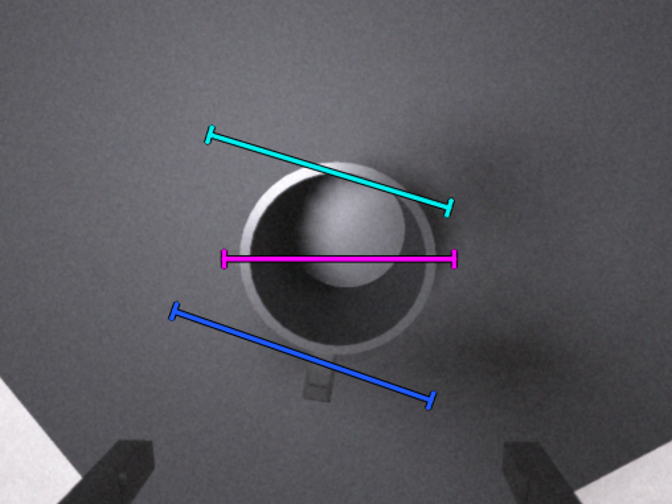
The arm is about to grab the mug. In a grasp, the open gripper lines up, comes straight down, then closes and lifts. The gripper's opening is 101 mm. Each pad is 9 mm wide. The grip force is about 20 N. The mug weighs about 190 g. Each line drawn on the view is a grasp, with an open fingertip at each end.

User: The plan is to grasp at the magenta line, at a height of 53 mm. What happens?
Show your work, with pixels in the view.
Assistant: Open fingertips: (224, 258) and (454, 259)
Way in: clear.
The fingers overlap it by 34 mm from their tips.
Width at the pads: 70 mm
Once gripped, the pads press on it about 10° from head-on.
Weight: about 190 g
Center of mass: (341, 253), 0 mm horizontally from the middle of where it's gripped
The pads can hold that.
Answer: It's held firmly, and lifts cleanly.
